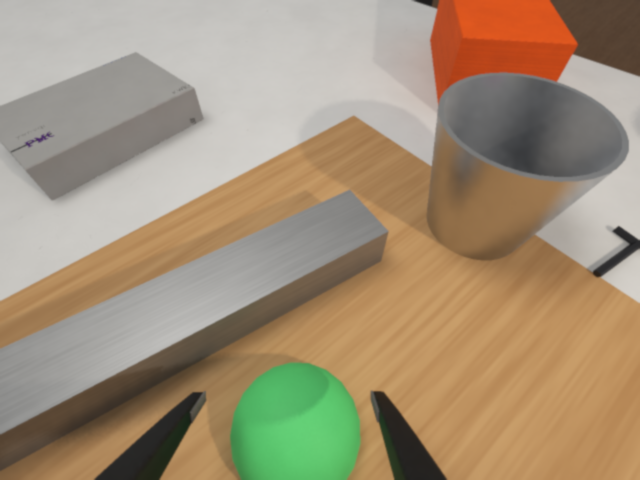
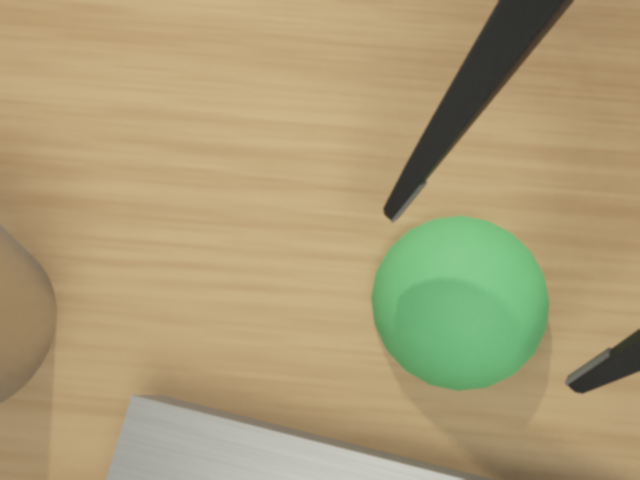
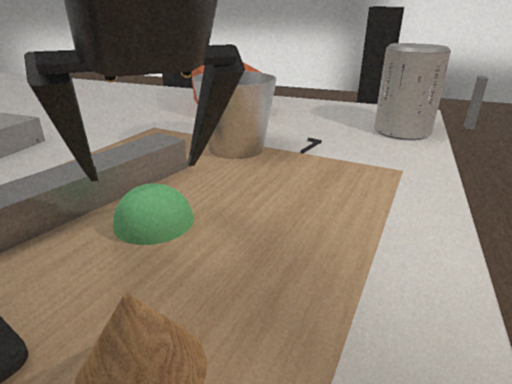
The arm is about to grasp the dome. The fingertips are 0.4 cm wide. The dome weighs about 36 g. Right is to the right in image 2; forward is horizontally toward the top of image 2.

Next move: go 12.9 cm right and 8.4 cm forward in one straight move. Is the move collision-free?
Yes
